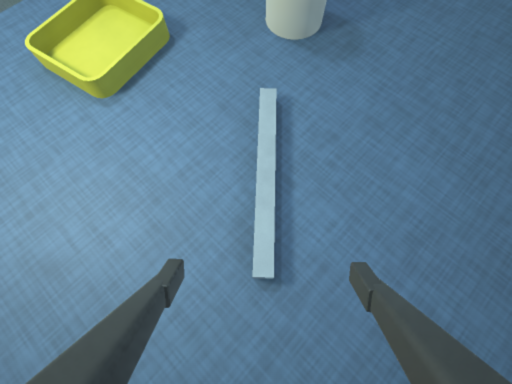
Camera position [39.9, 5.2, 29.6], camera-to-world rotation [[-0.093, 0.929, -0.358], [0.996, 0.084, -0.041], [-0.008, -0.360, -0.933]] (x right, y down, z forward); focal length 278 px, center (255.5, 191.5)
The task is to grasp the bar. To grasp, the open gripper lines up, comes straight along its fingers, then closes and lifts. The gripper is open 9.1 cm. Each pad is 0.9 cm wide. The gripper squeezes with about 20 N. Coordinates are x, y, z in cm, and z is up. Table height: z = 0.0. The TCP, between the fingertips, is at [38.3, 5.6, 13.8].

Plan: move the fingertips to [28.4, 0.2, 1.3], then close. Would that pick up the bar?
No

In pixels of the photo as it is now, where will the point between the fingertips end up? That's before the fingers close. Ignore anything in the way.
[222, 184]

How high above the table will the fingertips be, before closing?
1.3 cm
